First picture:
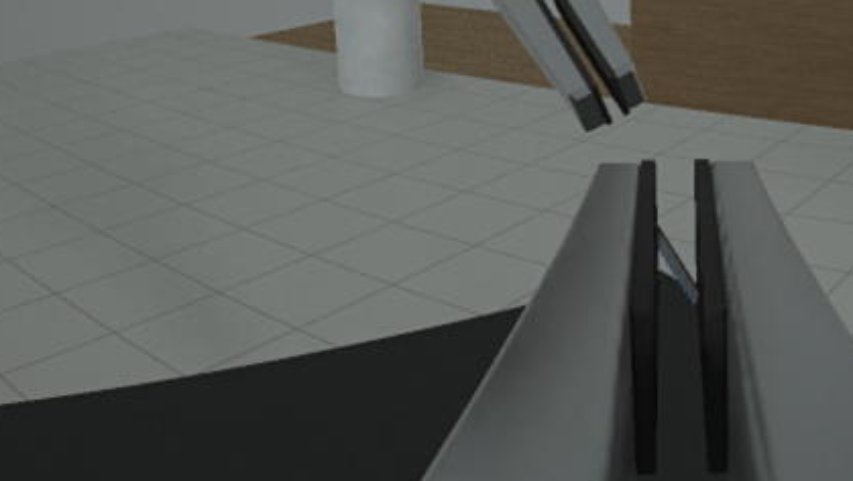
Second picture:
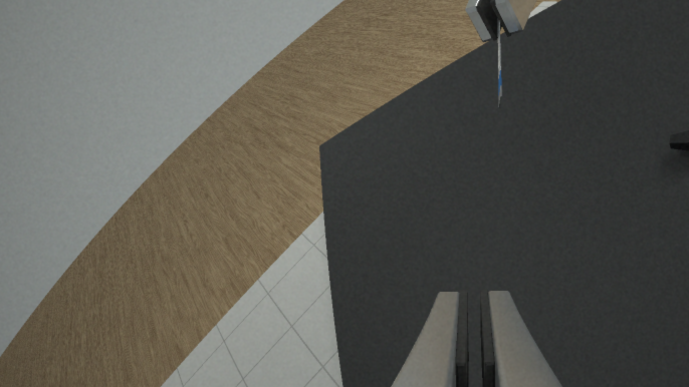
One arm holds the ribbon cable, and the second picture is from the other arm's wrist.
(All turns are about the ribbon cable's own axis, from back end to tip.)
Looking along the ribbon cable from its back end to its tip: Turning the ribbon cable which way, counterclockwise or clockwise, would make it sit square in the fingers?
Clockwise
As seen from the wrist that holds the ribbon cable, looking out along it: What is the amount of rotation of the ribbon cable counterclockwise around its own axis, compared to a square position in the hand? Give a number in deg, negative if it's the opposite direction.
30
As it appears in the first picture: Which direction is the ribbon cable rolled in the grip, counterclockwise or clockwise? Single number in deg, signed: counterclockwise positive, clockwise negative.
30
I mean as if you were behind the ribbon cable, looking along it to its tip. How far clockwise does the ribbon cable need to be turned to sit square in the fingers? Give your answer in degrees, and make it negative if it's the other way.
30
